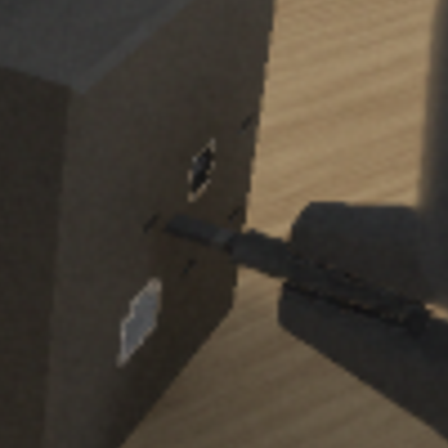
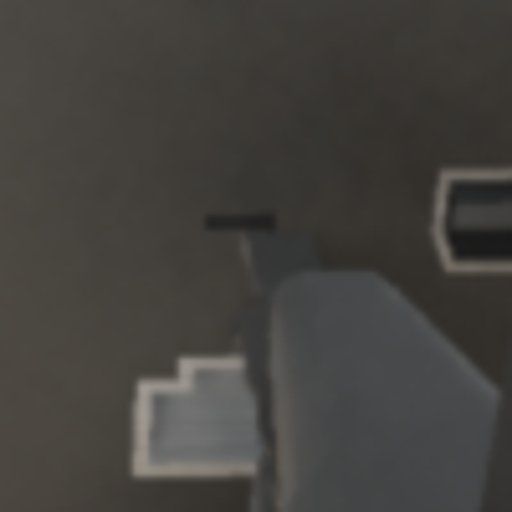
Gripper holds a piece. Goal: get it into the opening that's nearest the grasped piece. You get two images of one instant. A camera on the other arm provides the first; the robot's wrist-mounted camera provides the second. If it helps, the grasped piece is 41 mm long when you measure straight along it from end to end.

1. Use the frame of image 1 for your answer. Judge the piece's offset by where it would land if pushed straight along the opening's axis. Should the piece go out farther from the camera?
No

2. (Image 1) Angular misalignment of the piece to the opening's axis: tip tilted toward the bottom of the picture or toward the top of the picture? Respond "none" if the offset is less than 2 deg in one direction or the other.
none

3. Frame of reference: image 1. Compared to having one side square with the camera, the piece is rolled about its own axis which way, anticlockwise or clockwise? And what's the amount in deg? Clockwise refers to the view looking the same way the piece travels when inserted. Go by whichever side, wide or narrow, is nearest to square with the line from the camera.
Unclear from this view: probably between 9 deg anticlockwise and 73 deg anticlockwise. I'd look again from closer, or from another side.
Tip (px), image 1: x=170, y=222
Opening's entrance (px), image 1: x=150, y=225
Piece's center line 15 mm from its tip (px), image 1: x=257, y=251
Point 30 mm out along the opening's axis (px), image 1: x=325, y=283
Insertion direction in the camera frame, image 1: [-0.90, -0.31, 0.31]
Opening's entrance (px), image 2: x=239, y=225
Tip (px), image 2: x=275, y=240
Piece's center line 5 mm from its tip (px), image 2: x=285, y=274
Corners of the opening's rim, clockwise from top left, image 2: x=205, y=216, x=274, y=215, x=273, y=233, x=204, y=234
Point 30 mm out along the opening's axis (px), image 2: x=299, y=453
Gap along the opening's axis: 2.4 mm
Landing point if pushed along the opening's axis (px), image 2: x=271, y=224
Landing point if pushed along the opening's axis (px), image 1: x=157, y=218
